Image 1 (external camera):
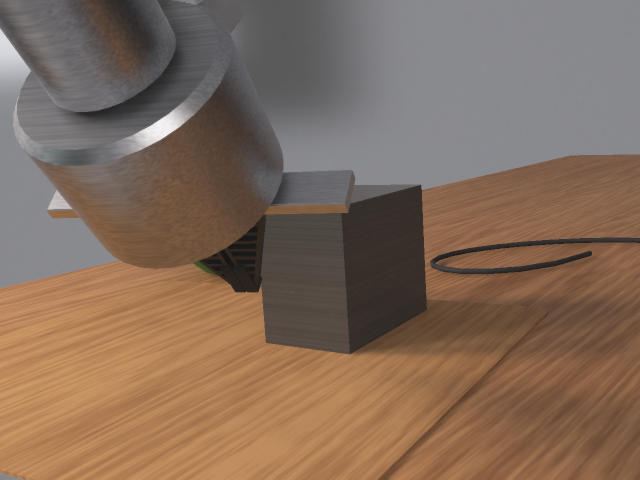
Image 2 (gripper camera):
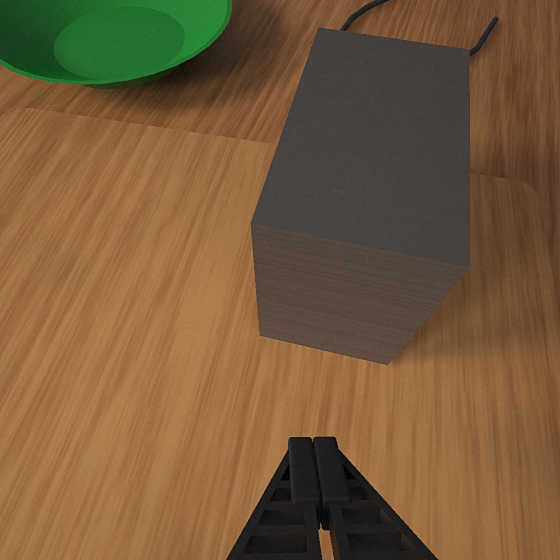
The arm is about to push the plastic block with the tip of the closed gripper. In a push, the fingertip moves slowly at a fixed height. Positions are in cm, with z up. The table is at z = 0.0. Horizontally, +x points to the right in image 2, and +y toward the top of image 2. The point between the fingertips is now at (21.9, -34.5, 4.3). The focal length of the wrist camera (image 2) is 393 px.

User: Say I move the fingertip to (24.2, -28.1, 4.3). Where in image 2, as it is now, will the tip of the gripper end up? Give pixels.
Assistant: (371, 244)

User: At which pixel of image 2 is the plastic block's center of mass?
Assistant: (354, 205)

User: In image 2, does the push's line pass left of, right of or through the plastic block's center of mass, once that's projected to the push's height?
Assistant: Right of it

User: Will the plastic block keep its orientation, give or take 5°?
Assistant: No

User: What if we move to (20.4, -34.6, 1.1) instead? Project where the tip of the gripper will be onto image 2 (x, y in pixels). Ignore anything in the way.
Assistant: (255, 463)
